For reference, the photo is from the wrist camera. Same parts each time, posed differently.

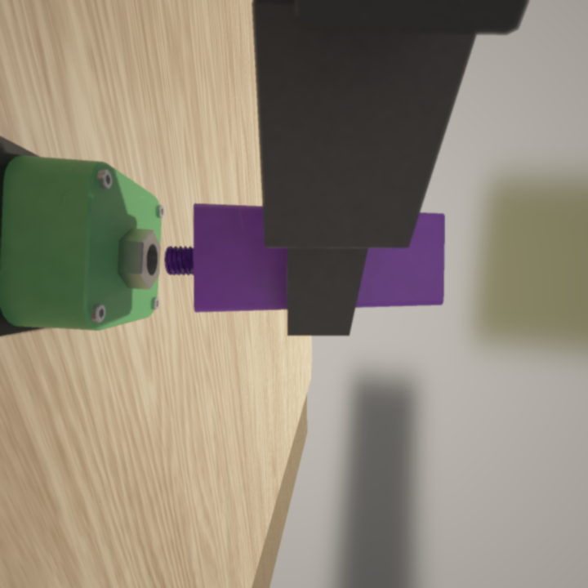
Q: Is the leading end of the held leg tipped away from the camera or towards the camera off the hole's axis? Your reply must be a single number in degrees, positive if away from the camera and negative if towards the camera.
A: +1

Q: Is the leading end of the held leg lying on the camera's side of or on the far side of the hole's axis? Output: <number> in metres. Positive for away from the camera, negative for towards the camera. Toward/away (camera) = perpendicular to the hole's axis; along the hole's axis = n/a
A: +0.0001

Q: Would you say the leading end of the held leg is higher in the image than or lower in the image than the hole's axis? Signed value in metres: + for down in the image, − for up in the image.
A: 0.0000

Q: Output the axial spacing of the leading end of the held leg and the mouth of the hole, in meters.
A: 0.0054 m

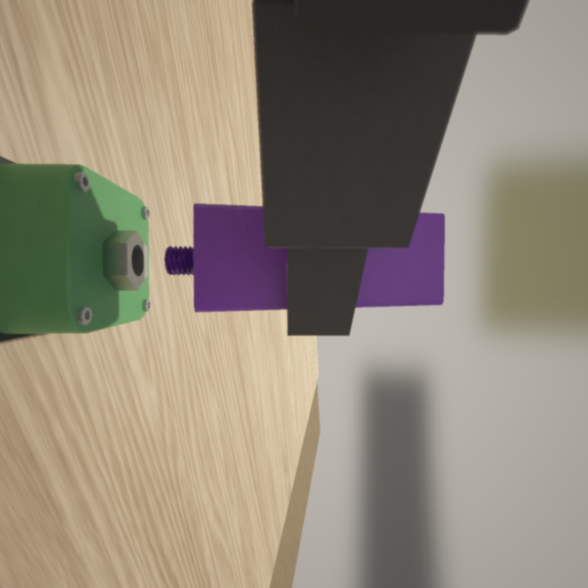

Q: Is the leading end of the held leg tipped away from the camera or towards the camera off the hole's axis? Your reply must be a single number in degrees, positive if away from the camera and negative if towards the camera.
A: 0

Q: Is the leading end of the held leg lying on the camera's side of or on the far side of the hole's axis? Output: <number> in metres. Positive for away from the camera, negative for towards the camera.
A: 0.0000

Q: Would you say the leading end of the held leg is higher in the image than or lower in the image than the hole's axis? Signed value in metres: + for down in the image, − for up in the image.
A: 0.0000

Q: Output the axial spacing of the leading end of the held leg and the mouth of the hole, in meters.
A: 0.0101 m

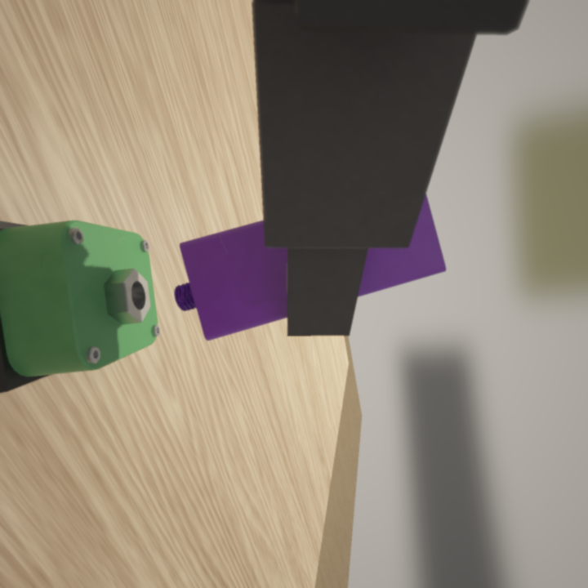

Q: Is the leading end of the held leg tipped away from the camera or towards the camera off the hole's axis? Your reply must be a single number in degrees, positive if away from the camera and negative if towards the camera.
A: +7

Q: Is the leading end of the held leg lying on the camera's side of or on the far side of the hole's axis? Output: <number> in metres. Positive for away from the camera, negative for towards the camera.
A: -0.0003

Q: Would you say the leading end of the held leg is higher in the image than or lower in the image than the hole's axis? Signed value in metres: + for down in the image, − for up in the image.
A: +0.0027

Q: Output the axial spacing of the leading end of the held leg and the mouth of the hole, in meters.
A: 0.0154 m

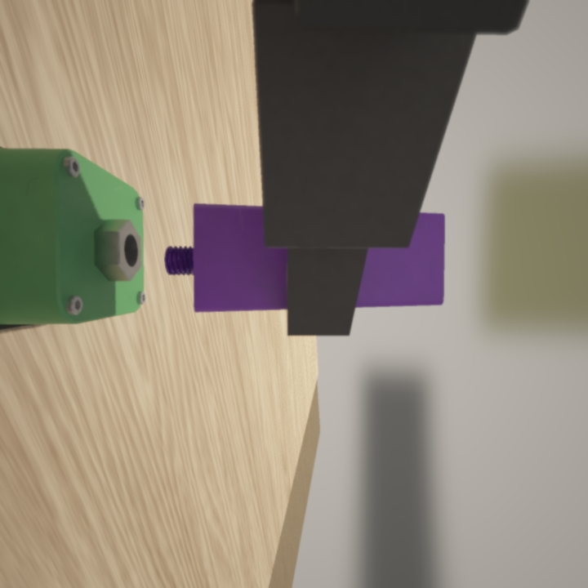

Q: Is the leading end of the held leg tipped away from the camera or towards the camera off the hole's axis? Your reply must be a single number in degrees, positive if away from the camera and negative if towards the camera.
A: 0

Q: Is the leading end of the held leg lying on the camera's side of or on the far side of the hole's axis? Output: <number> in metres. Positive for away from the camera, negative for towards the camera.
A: +0.0028

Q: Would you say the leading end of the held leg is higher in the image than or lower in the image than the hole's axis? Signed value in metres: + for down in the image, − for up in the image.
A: +0.0033

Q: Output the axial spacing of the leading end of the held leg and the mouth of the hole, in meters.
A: 0.0110 m

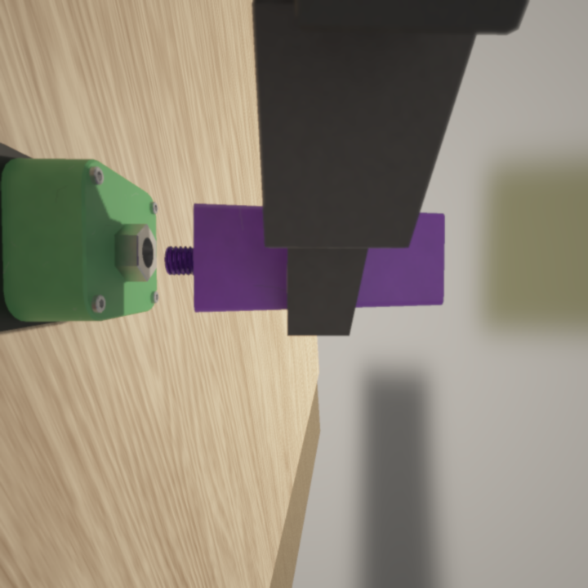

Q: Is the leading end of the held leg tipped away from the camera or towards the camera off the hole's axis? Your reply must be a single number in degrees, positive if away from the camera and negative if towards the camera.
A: 0

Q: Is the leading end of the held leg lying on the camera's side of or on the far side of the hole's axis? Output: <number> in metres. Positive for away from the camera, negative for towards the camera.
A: -0.0049

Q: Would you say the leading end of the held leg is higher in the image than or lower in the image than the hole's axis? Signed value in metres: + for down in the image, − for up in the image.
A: +0.0027

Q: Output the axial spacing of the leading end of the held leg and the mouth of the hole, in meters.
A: 0.0085 m

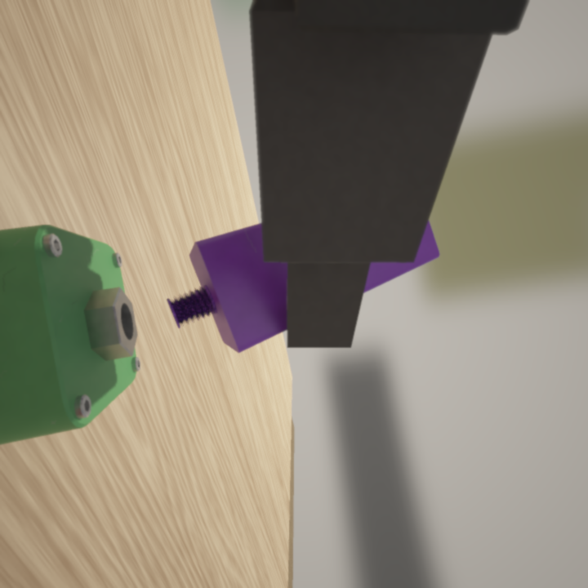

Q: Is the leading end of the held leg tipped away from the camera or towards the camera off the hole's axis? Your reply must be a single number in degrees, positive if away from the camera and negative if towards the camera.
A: -10

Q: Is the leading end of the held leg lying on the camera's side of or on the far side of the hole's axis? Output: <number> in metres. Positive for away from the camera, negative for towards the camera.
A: +0.0028

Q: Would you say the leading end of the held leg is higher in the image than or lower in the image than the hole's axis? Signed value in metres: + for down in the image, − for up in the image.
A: 0.0000

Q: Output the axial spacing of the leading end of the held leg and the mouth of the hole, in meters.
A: 0.0119 m

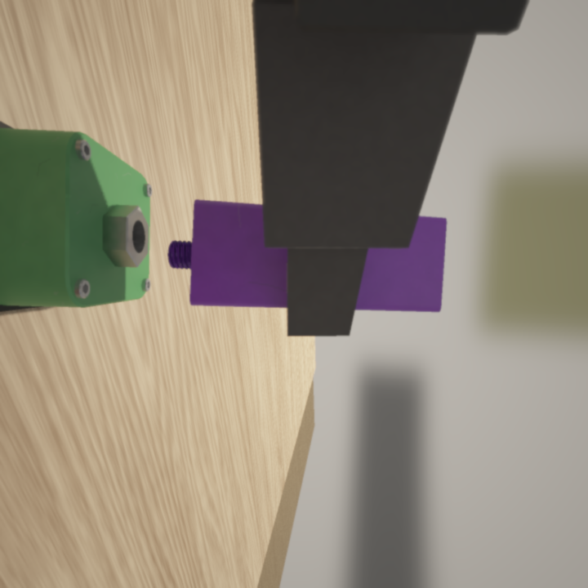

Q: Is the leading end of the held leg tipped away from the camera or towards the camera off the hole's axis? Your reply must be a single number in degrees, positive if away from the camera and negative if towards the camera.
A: +5

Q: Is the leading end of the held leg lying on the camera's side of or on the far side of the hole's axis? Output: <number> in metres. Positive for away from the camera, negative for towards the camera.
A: +0.0066

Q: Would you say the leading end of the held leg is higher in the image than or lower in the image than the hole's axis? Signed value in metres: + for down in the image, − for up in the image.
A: +0.0054

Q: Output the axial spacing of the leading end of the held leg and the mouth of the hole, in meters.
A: 0.0089 m

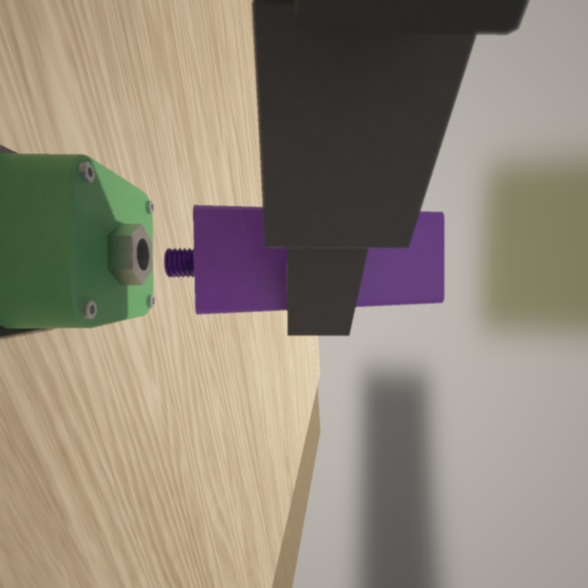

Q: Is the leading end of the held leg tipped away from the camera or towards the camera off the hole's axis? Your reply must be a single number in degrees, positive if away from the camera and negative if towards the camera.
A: -1

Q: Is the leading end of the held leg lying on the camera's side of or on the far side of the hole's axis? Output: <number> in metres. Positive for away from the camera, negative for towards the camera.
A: +0.0016

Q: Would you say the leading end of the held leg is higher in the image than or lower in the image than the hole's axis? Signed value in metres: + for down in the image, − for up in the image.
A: +0.0027

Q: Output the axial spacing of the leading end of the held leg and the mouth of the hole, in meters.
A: 0.0074 m
